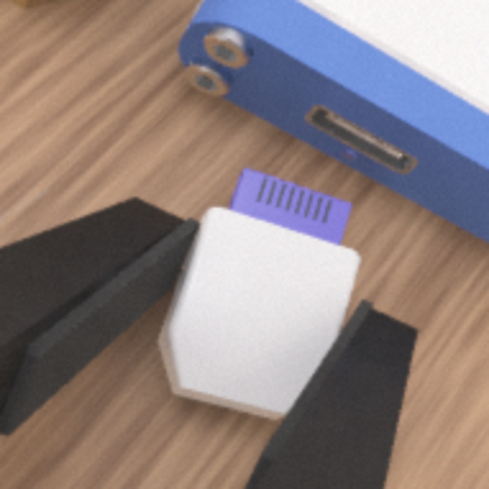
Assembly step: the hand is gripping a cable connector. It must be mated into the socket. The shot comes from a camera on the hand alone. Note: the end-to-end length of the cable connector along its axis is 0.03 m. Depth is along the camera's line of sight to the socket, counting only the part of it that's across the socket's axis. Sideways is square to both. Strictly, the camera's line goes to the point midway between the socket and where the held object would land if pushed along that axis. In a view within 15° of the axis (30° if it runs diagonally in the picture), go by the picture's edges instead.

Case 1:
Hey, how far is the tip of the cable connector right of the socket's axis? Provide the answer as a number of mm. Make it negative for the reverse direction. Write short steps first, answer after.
Tip at (296, 189), socket at (362, 140)
Gap along the axis ≈ 11.7 mm
Pushed straight in, it lands at (328, 123)
Its miss has a component of 37.3 px left
Scale that way ≈ 7.37 px/mm
Offset = 37.3 / 7.37 = 5.1 mm
=> -5.1
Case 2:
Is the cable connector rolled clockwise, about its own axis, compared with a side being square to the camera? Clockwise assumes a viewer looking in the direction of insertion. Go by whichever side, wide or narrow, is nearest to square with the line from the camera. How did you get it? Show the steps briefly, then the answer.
Across its tip, its midline runs from (241, 171) to (348, 207)
Square to the camera, that would run from (240, 173) to (349, 205)
So it's rolled about 8° clockwise
=> yes
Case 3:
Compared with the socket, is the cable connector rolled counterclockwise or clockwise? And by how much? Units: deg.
counterclockwise, 3°
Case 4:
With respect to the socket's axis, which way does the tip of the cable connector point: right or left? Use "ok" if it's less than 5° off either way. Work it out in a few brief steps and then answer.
Tip at (296, 189)
20 mm back along its center line: (252, 329)
If it were straight, that would be at (233, 315)
The difference has a component of 23.2 px right
At about 8.18 px/mm, that's 23.2 / 8.18 = 2.8 mm
Its back end leans asin(2.8 / 20) = 8° that way, so its tip points left
=> left
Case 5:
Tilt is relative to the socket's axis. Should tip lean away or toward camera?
away
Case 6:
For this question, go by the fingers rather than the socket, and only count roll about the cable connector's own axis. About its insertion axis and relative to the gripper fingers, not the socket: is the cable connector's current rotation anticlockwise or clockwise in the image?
clockwise
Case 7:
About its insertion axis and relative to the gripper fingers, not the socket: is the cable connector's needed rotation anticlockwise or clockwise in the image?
anticlockwise
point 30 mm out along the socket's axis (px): (276, 321)
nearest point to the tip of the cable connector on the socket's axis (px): (330, 206)
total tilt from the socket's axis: 12°
